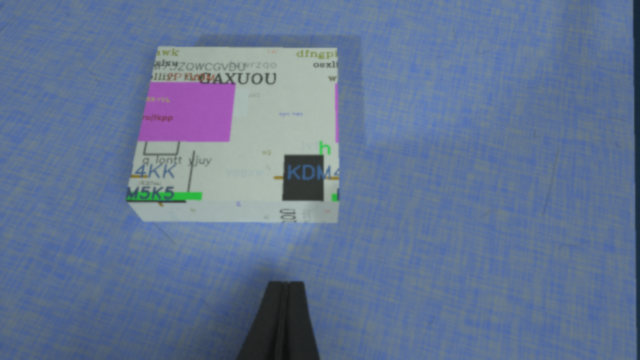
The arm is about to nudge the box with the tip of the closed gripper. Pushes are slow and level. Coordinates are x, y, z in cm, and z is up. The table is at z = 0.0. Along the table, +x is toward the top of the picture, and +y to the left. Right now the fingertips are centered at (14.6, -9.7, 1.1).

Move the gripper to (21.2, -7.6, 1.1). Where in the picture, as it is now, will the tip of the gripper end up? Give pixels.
(239, 141)

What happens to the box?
It slides along with almost no turn.

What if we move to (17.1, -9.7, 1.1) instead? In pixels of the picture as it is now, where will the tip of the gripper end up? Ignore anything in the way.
(290, 236)

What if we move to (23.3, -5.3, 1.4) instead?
(188, 94)
